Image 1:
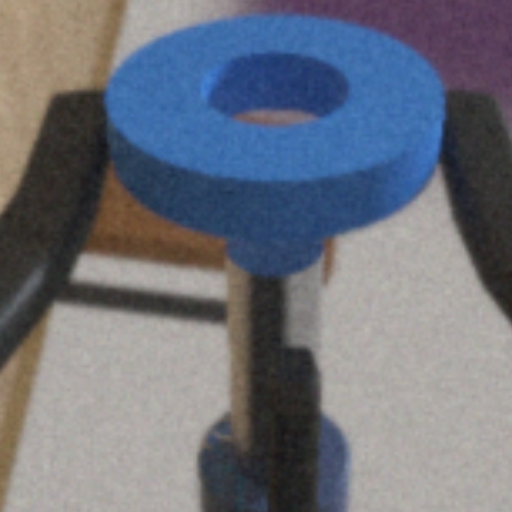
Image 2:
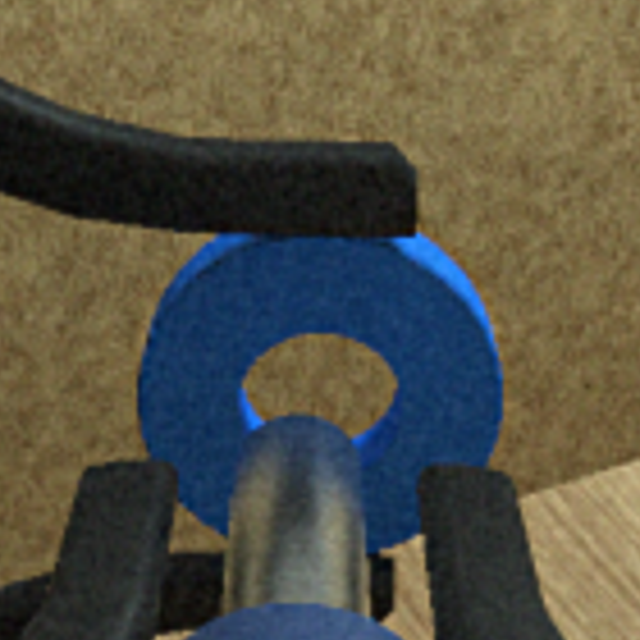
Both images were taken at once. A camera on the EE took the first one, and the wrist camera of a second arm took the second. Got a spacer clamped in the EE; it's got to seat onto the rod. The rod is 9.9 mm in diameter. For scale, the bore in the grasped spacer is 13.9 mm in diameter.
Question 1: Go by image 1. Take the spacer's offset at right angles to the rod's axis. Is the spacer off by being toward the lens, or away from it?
Away from the lens, 1.8 mm.
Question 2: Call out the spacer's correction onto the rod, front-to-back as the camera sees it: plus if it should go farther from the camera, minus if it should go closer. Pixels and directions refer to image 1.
-1.8 mm
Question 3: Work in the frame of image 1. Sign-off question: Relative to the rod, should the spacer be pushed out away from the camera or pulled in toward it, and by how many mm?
In toward the camera, 1.8 mm
